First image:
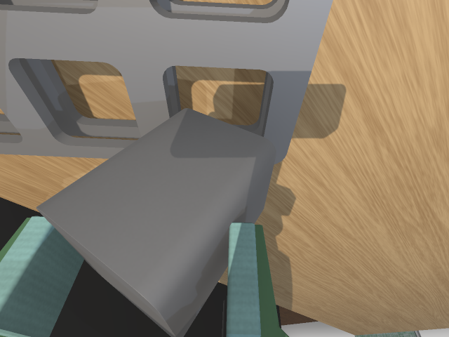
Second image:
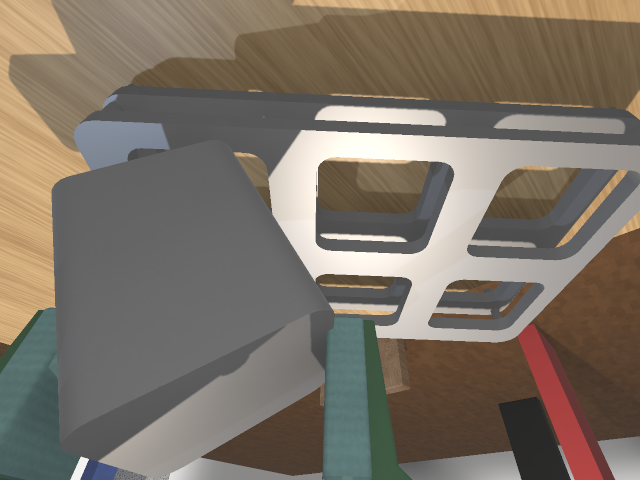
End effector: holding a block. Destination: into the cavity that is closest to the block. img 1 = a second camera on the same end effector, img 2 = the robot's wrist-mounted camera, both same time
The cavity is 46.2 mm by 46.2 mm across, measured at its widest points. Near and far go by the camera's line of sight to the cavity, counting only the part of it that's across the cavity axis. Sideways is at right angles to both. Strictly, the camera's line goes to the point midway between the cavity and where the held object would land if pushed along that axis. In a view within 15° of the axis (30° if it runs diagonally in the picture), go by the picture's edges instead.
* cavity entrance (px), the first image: (218, 116)
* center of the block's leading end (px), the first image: (223, 163)
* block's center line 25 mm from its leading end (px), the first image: (188, 201)
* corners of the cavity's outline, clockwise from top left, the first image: (160, 64), (276, 70), (260, 153), (175, 150)
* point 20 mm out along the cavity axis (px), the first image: (215, 144)
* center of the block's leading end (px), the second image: (171, 218)
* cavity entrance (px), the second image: (209, 204)
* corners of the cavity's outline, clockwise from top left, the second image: (120, 147), (265, 153), (276, 248), (166, 243)
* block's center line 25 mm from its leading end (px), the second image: (192, 279)
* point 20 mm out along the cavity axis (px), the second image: (193, 245)
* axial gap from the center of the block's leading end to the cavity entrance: 19.6 mm
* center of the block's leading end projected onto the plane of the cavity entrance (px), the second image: (191, 179)
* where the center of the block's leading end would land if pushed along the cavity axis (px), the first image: (225, 135)

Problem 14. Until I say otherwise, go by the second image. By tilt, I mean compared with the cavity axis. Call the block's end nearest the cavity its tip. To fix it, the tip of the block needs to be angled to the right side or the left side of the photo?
It needs to be angled to the right side.

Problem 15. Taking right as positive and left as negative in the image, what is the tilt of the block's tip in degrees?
-27°

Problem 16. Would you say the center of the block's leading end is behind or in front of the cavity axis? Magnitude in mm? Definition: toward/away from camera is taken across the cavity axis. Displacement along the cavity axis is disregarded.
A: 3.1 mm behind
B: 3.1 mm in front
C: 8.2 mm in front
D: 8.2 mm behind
C

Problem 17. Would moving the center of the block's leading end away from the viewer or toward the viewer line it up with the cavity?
away

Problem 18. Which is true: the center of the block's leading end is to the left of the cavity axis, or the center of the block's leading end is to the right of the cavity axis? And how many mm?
9.0 mm left

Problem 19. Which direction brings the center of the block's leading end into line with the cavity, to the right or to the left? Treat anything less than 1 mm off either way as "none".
right

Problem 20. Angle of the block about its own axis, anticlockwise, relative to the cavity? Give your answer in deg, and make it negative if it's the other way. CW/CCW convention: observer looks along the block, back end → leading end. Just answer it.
1

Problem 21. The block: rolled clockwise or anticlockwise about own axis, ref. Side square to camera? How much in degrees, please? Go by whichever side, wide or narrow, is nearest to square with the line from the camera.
4 degrees anticlockwise

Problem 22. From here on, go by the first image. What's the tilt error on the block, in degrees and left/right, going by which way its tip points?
31° right

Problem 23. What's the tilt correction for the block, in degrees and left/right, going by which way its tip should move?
31° left

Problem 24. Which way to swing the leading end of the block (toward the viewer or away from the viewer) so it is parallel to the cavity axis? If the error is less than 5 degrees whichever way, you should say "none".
none
